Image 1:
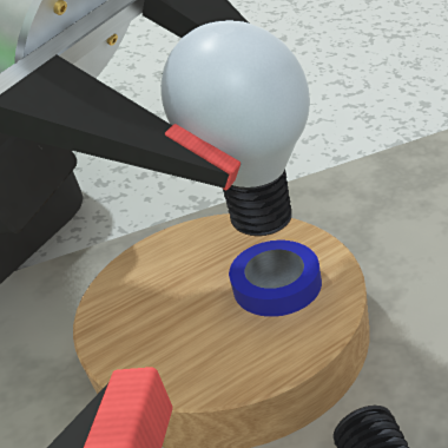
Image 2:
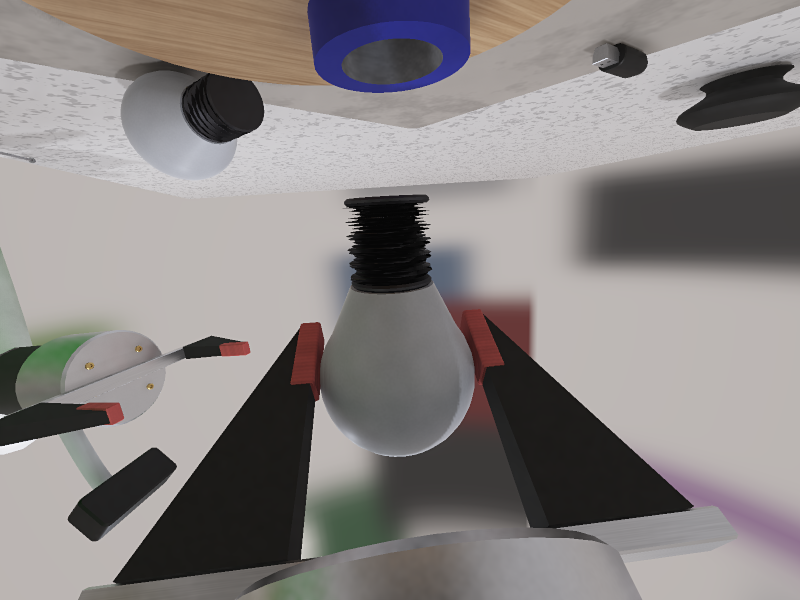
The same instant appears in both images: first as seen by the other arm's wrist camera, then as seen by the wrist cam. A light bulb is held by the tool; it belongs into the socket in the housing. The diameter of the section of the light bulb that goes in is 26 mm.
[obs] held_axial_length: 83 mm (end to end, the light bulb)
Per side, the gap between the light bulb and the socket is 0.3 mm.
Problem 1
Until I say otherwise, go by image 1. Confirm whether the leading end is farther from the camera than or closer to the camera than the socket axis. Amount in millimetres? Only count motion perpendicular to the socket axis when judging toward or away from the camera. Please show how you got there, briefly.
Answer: Image 1: leading end at (261, 217), socket at (274, 268)
Image 2: leading end at (386, 197), socket at (392, 64)
Let g be the gap along the axis, d the offset away from image 1's camera, and s the offset to the right in image 1
s ≈ -0.8 mm
In image 1 it looks 21.8 mm out along the axis: 0.75 g + 0.66 d = 21.8
In image 2 it looks 31.5 mm out along the axis: 0.93 g - 0.17 d + 0.32 s = 31.5
Solving: g = 33.3 mm, d = -4.8 mm
So: 4.8 mm closer
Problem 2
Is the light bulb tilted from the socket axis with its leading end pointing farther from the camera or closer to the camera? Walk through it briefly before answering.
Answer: If it were straight, the light bulb would be seen about 53° from end-on
It's seen about 51° from end-on
Its rear end leans 53 - 51 = 2° closer to the camera, so its leading end points farther from the camera
So: Farther
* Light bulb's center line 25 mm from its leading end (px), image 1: (252, 169)
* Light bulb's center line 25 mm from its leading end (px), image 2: (391, 280)
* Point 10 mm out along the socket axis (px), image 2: (395, 106)
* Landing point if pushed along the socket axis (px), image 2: (375, 68)
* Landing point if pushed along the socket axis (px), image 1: (274, 275)
